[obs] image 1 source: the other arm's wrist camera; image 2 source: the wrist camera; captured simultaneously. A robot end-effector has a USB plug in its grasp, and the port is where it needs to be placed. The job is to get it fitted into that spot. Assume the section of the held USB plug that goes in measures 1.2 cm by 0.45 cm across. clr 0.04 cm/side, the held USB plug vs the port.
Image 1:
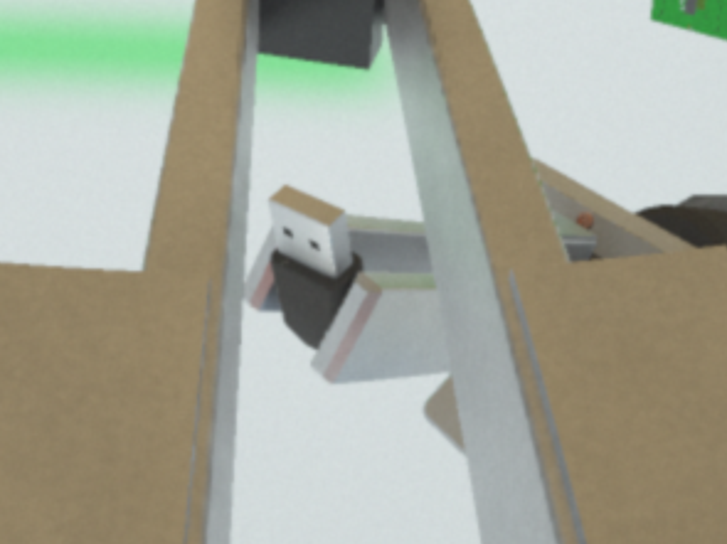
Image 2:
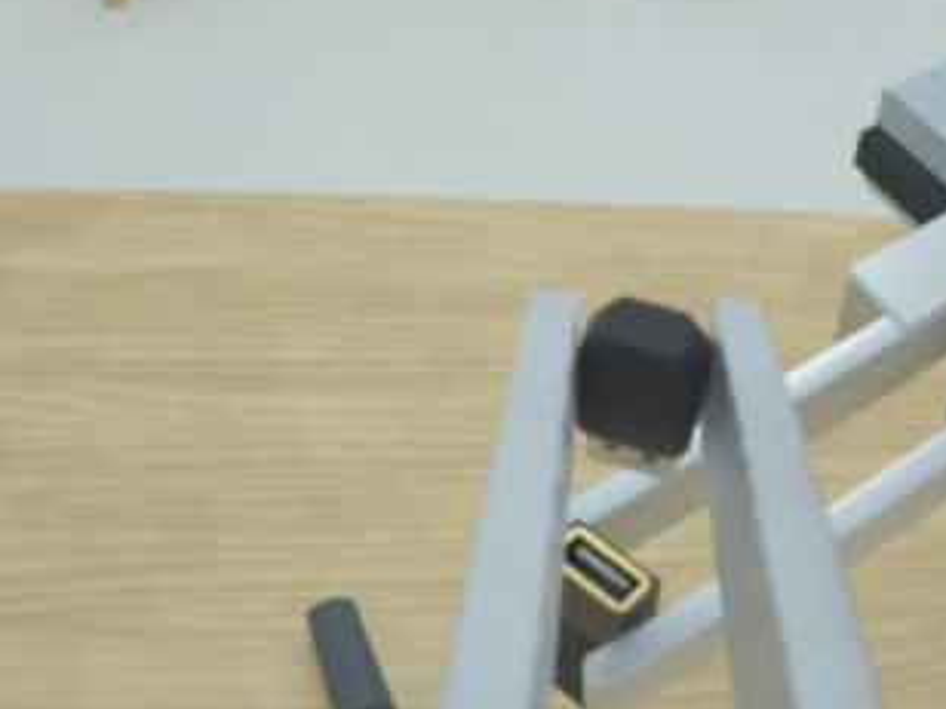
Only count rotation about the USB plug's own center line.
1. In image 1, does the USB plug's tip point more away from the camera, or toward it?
Toward

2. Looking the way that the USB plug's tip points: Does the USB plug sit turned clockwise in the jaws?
Yes
